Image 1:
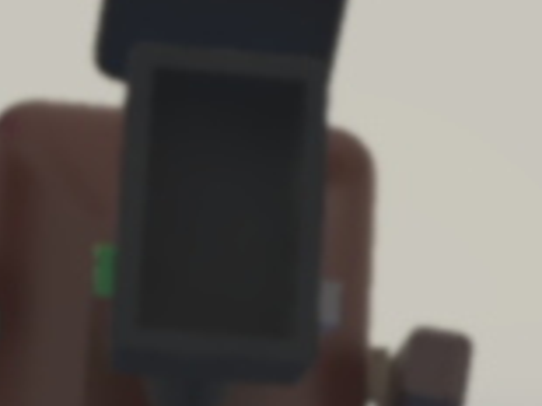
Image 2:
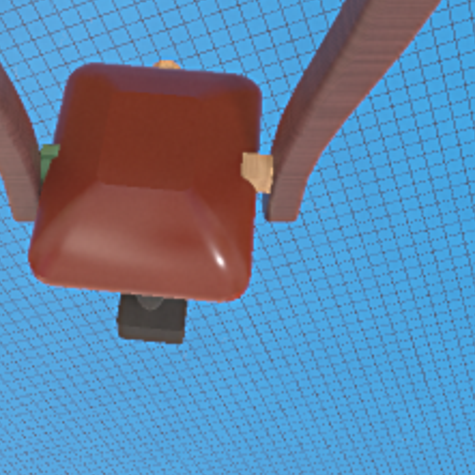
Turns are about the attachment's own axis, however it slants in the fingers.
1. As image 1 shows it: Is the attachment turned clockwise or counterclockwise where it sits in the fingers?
counterclockwise
